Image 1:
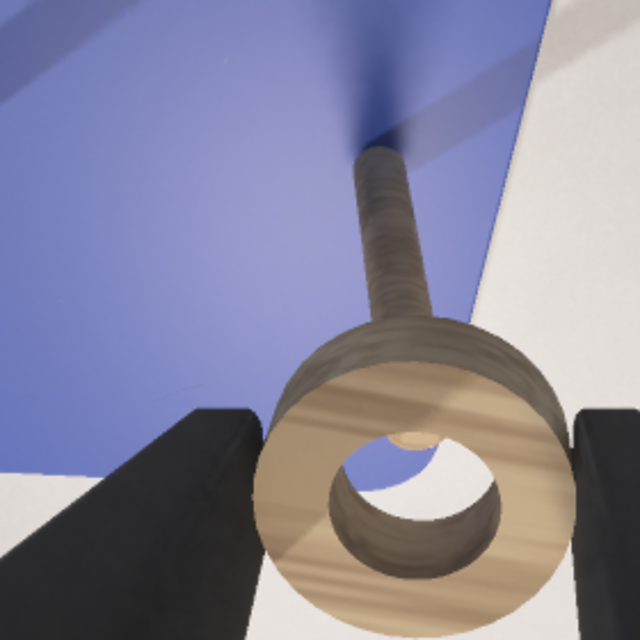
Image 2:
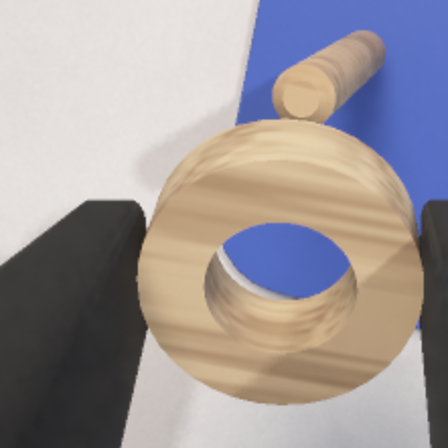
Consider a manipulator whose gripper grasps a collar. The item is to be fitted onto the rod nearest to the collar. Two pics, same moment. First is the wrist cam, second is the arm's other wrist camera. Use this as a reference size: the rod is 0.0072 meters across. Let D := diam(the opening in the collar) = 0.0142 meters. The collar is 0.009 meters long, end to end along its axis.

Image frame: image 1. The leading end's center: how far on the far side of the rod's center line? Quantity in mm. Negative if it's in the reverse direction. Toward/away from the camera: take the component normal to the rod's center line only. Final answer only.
-12.1

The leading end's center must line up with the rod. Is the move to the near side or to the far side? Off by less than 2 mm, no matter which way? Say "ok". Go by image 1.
Far side

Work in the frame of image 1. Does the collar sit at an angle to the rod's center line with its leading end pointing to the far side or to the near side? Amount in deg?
Far side, 15°

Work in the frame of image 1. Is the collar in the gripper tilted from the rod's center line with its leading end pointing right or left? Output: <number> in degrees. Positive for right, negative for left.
7

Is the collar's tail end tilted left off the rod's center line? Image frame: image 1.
Yes
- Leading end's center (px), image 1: (420, 452)
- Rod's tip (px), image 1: (420, 434)
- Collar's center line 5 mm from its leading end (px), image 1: (417, 480)
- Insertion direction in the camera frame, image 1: [-0.14, -0.66, 0.74]
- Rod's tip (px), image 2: (301, 99)
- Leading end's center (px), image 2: (285, 240)
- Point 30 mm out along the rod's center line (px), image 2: (237, 146)
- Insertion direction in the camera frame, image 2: [0.14, -0.24, 0.96]
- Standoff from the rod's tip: 15.5 mm
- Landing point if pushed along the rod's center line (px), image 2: (312, 204)
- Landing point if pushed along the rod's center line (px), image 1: (404, 344)

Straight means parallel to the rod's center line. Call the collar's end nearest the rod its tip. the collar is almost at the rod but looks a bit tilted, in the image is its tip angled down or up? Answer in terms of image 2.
its tip is angled up.

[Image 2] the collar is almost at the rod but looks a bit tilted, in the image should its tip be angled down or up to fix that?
its tip should be angled down.
